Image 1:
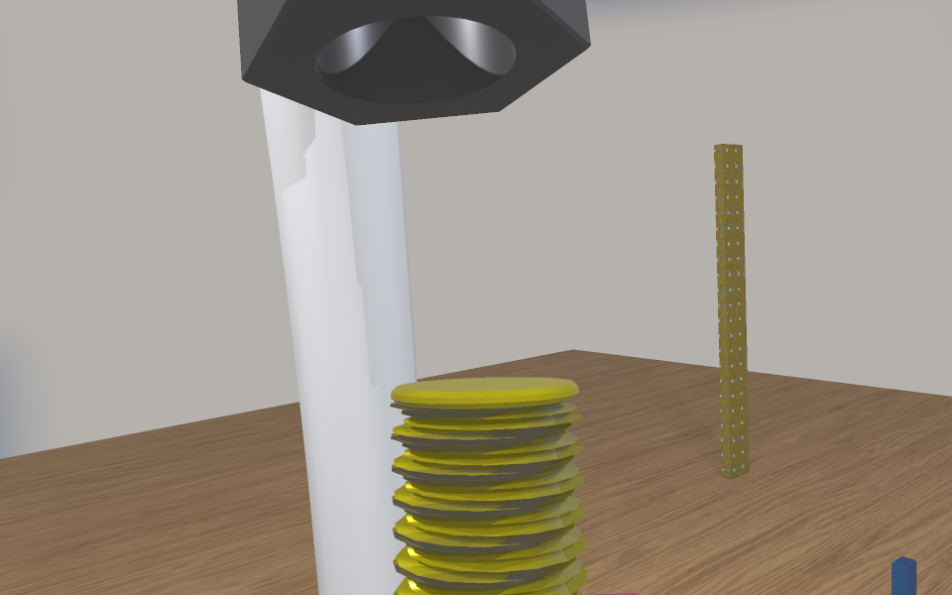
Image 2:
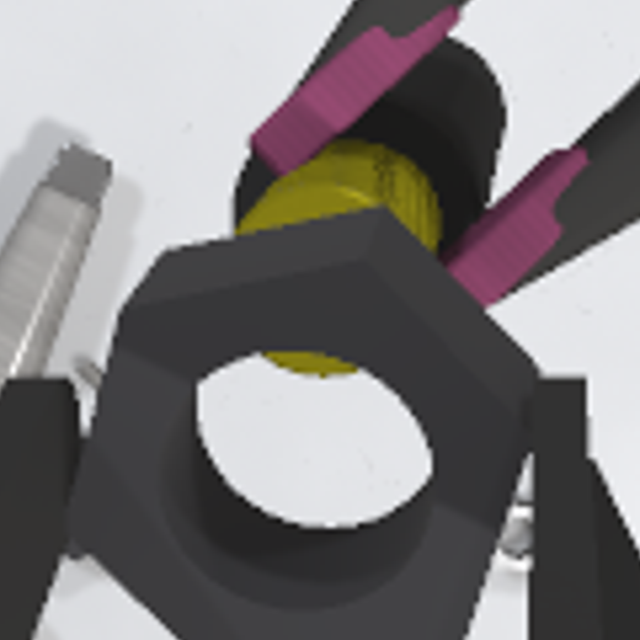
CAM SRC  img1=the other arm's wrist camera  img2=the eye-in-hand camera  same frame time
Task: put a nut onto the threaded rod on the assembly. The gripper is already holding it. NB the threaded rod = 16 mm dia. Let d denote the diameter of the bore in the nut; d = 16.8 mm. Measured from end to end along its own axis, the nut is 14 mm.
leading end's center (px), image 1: [416, 65]
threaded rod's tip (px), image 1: [484, 383]
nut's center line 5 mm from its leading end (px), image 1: [411, 10]
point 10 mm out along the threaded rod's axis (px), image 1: [480, 262]
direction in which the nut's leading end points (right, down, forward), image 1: [0.10, 0.99, -0.13]
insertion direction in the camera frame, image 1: [0.03, 1.00, -0.04]
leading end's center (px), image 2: [323, 409]
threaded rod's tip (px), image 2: [320, 282]
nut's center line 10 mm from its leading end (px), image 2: [303, 462]
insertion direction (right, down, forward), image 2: [0.00, -0.24, 0.97]
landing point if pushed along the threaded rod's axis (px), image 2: [357, 333]
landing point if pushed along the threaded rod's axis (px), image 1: [425, 384]

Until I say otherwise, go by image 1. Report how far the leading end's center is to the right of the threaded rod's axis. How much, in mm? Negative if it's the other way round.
-5

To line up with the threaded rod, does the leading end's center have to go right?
yes

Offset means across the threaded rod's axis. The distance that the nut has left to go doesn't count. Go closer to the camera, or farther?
Closer.

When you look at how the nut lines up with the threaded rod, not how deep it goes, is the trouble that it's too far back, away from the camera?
Yes

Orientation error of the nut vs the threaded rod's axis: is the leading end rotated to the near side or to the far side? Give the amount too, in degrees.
near side, 5 deg

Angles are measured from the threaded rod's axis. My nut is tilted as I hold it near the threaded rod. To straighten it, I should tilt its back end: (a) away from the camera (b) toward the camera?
b

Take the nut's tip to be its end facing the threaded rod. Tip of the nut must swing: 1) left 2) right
1

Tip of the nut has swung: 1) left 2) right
2

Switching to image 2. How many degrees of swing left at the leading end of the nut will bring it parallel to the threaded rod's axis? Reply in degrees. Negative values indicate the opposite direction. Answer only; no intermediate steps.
1

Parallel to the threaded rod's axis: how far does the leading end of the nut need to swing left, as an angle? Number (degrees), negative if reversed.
1
